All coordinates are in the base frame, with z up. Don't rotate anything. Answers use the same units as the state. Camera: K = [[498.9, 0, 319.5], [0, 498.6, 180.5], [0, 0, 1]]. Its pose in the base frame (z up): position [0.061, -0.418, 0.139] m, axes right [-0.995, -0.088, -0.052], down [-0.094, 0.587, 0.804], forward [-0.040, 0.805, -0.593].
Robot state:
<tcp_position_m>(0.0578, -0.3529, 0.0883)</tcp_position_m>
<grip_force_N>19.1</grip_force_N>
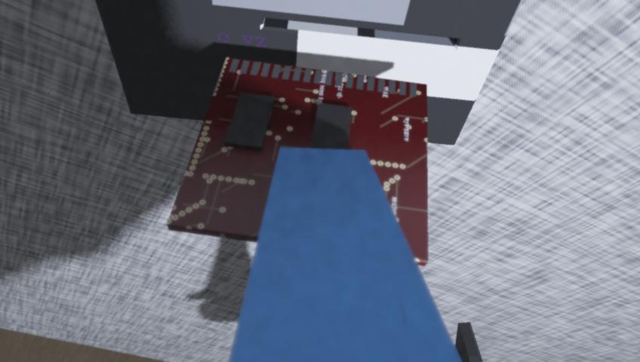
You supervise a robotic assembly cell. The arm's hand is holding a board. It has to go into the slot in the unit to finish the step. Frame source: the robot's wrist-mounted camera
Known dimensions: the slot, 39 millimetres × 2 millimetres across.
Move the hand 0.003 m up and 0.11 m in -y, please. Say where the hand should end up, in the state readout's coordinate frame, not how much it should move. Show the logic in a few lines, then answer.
Now at (0.0578, -0.3529, 0.0883)
Move by (0.0000, -0.1100, 0.0030)
x: 0.0578 + 0.0000 = 0.0578
y: -0.3529 - 0.1100 = -0.4629
z: 0.0883 + 0.0030 = 0.0913
=> (0.0578, -0.4629, 0.0913)
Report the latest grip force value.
19.1 N
